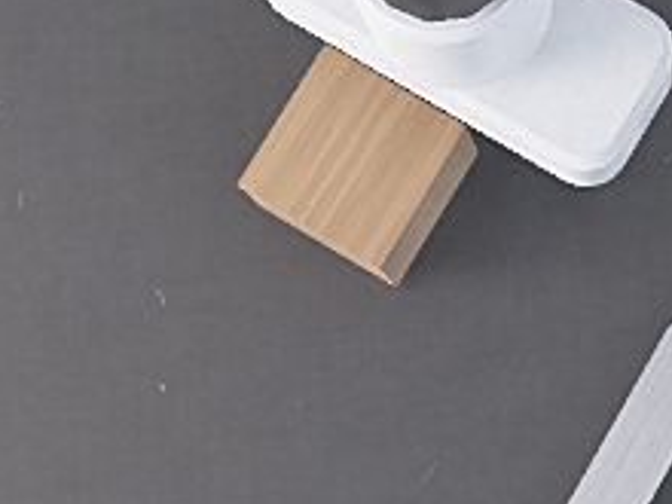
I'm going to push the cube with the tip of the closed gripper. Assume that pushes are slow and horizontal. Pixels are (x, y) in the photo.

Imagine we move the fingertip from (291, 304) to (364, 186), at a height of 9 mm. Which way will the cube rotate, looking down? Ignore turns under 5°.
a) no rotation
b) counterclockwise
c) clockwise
a
